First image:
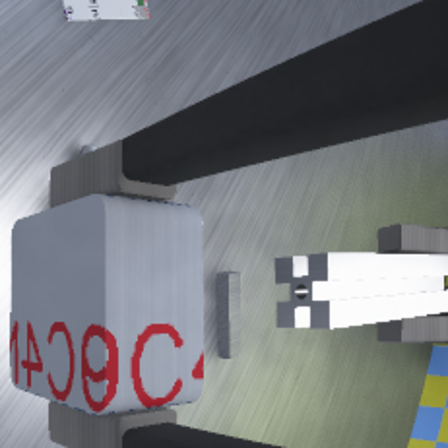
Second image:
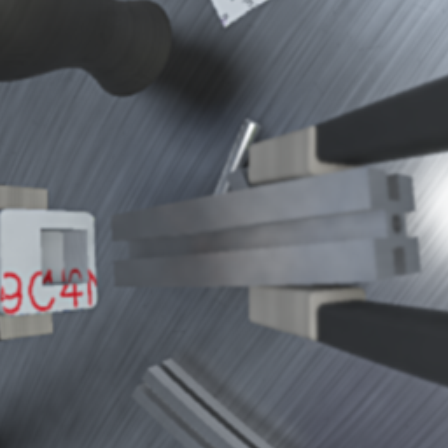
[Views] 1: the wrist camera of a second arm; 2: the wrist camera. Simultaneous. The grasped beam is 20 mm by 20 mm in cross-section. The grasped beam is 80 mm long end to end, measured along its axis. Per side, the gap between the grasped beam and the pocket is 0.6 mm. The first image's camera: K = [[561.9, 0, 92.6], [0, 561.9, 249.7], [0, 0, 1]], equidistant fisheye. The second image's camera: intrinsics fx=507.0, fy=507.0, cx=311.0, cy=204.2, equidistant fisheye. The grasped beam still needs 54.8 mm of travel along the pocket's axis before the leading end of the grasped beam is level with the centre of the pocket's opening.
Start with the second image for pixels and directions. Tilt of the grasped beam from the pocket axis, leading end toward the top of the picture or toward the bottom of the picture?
down
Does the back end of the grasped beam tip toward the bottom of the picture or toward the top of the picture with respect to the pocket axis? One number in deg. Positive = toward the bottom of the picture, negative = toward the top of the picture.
-2
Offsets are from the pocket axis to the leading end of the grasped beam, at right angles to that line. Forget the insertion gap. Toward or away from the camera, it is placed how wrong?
Too much toward the camera
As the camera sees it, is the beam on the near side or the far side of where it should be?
the near side
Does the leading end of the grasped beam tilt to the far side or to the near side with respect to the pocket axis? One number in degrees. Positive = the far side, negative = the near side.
3
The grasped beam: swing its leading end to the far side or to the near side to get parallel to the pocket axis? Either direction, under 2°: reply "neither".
near side
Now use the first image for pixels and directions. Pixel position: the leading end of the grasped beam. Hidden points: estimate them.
[301, 291]
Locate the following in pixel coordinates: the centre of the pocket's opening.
[124, 297]
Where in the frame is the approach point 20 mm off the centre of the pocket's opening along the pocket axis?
[193, 297]
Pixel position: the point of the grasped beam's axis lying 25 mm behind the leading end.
[353, 288]
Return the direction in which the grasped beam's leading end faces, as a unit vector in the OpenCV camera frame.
[-0.89, -0.01, -0.46]
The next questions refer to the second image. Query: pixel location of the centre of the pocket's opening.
[65, 256]
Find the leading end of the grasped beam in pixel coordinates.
[141, 250]
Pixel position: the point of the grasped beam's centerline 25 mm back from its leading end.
[198, 245]
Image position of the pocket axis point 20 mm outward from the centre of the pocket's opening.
[93, 256]
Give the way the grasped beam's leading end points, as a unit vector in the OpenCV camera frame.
[-0.82, 0.12, 0.56]
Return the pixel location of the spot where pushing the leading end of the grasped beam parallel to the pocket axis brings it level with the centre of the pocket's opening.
[52, 253]
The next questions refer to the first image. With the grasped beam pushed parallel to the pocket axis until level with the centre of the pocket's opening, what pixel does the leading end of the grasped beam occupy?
[139, 291]
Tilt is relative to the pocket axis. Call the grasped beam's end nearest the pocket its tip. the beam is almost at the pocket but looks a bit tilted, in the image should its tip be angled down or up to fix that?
its tip should be angled up.
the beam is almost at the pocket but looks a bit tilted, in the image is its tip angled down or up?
its tip is angled down.
